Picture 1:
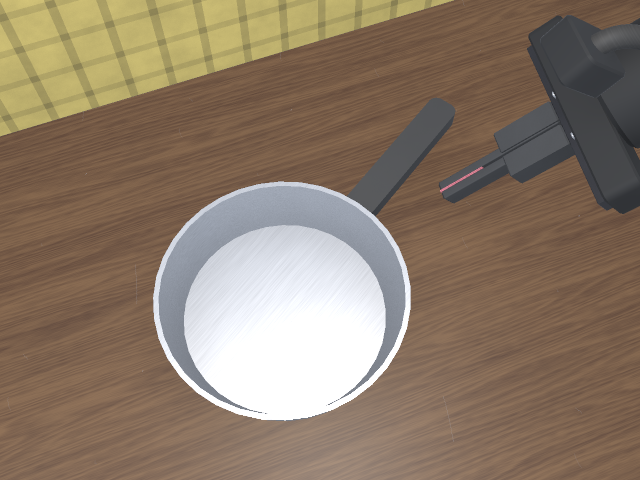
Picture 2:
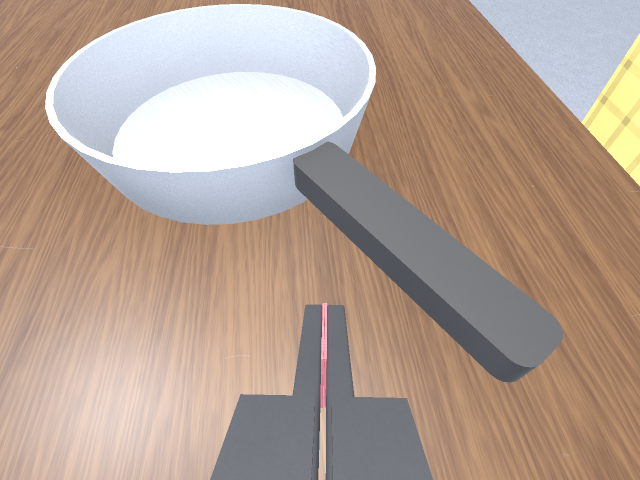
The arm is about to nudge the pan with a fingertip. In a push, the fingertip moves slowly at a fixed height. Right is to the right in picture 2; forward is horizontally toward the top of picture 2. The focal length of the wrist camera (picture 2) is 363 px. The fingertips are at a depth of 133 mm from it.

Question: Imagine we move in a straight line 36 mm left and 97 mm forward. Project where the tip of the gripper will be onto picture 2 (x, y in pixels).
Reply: (254, 152)

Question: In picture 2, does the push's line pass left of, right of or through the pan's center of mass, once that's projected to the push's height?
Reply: Through it

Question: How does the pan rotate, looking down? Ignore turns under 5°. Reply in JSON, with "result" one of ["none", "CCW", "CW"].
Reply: {"result": "none"}
